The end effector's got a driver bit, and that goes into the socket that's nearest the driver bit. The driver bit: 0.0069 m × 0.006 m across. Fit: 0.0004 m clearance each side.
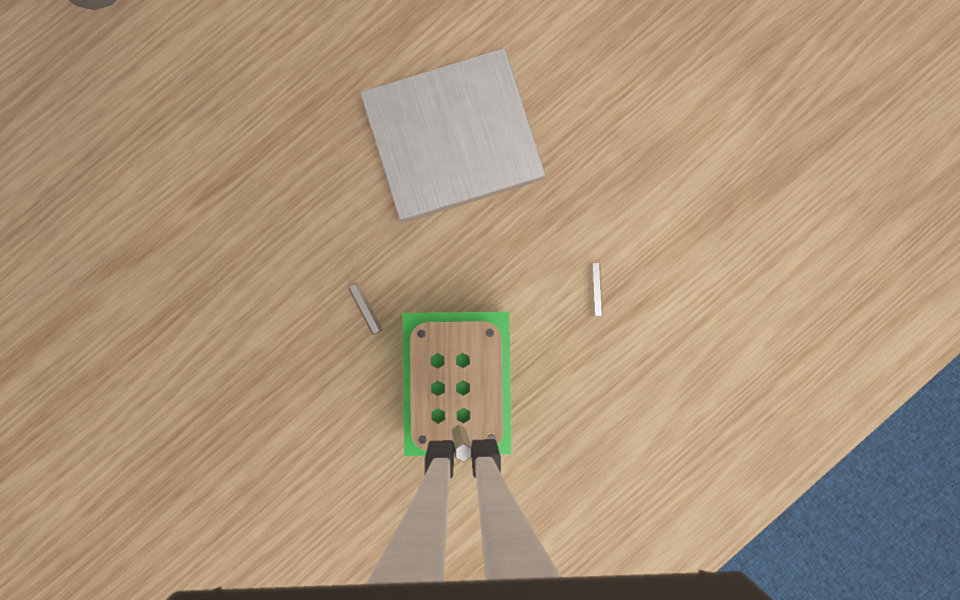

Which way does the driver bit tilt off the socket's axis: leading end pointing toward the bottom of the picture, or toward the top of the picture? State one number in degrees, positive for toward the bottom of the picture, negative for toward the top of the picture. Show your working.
Leading end at (458, 432)
30 mm back along its center line: (463, 452)
If it were straight, that would be at (456, 452)
The difference has a component of 0.1 px toward the bottom of the picture
At about 2.83 px/mm, that's 0.1 / 2.83 = 0.0 mm
Its tail end leans asin(0.0 / 30) = 0° that way
=> 0
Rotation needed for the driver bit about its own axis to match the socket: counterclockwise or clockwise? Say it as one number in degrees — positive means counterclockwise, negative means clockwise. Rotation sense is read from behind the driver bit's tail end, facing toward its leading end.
0
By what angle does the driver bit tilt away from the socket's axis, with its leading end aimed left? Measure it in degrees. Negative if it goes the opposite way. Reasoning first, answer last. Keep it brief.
Leading end at (458, 432)
30 mm back along its center line: (463, 452)
If it were straight, that would be at (456, 452)
The difference has a component of 7.4 px right
At about 2.8 px/mm, that's 7.4 / 2.8 = 2.6 mm
Its tail end leans asin(2.6 / 30) = 5° that way, so its leading end points left
=> 5
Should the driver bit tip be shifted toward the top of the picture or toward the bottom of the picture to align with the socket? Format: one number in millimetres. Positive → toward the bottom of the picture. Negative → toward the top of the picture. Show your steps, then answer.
Leading end at (458, 432), socket at (463, 415)
Gap along the axis ≈ 30.6 mm
Pushed straight in, it lands at (461, 417)
Its miss has a component of 2.1 px toward the bottom of the picture
Scale that way ≈ 2.1 px/mm
Offset = 2.1 / 2.1 = 1.0 mm
=> -1.0
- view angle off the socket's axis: 11°
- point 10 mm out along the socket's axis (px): (462, 419)
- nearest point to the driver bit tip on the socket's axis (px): (461, 430)
